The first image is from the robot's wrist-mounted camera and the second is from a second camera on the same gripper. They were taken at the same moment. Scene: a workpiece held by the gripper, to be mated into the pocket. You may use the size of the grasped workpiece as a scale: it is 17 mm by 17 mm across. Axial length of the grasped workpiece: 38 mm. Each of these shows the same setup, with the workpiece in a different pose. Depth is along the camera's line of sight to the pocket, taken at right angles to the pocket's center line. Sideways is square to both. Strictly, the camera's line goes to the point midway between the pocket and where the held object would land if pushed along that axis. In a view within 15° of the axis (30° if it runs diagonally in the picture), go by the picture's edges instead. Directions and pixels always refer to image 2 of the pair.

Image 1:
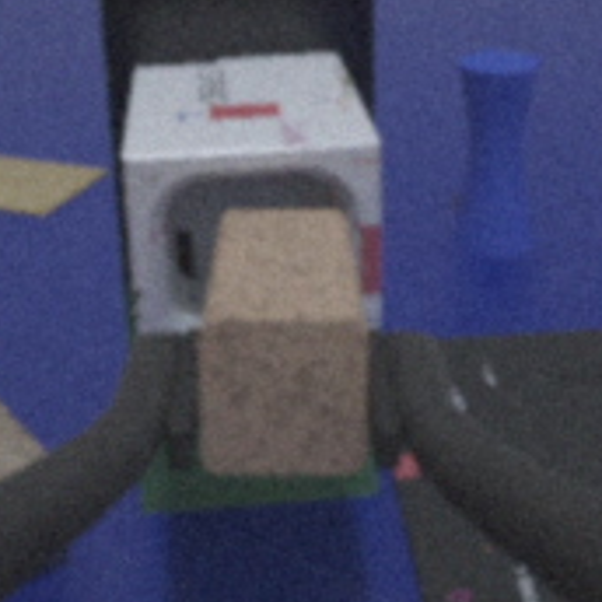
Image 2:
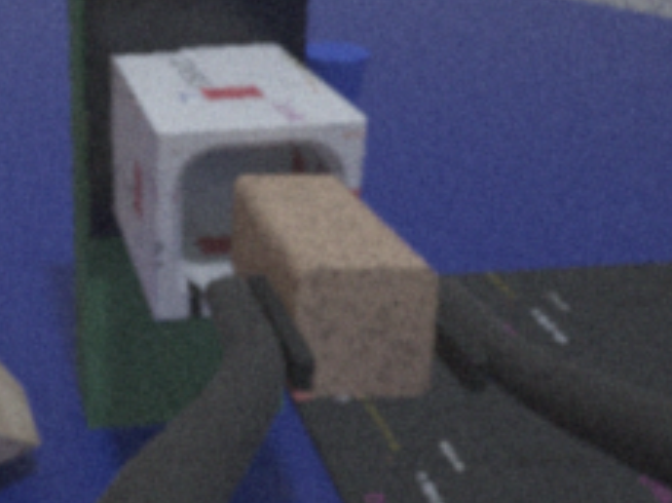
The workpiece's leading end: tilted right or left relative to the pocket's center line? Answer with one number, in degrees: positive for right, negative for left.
0
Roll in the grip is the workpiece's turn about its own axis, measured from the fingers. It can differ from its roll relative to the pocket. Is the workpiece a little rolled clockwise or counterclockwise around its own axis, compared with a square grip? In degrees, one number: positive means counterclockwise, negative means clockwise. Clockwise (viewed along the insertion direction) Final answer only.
0

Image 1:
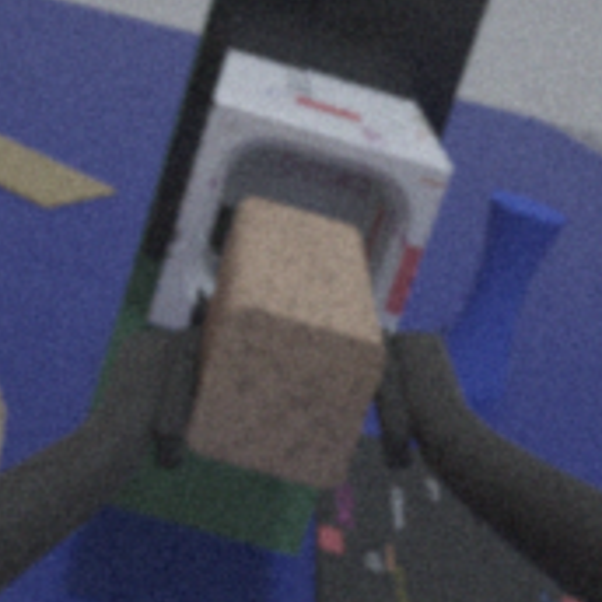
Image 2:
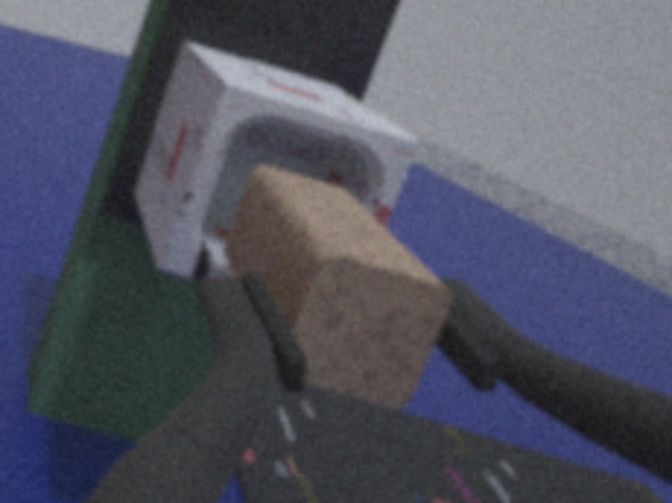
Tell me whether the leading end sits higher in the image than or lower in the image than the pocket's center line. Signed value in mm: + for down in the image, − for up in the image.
1
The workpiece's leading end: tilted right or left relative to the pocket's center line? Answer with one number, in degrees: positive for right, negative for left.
0
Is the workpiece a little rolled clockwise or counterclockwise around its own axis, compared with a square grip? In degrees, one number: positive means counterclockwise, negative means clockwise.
-17

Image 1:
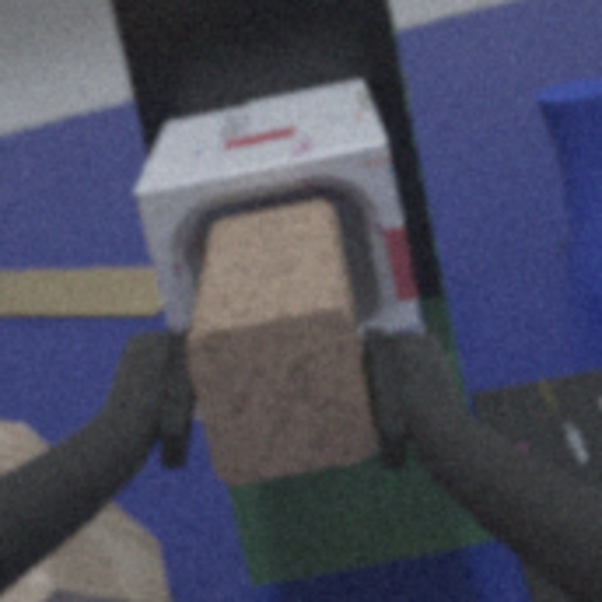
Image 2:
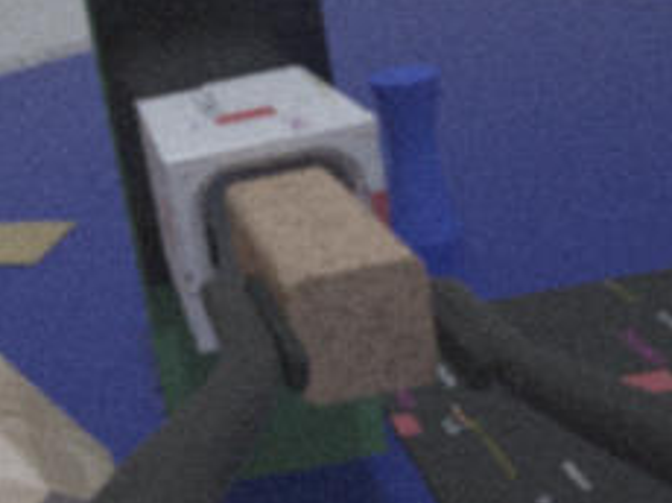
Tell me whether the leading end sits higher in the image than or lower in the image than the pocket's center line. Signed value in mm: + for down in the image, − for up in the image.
-2
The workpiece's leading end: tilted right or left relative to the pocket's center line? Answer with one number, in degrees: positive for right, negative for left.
0
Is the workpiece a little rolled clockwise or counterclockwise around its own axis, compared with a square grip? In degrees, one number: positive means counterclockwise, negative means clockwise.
12

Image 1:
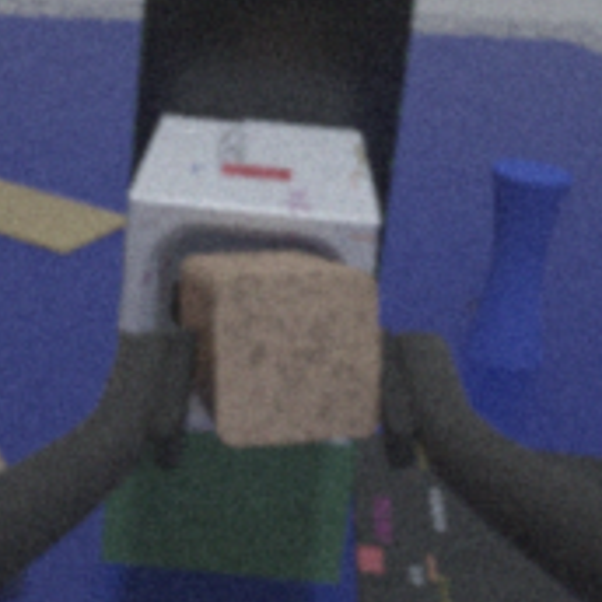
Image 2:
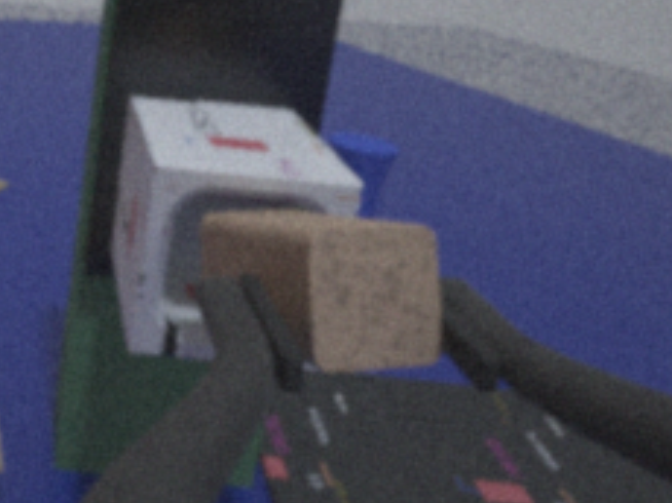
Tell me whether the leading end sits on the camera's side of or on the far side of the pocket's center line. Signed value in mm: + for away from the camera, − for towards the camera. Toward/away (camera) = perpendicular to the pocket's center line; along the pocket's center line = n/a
-2
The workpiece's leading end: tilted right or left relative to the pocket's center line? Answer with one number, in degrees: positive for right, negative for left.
-18
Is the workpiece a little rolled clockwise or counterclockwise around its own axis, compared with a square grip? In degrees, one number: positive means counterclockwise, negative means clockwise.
2
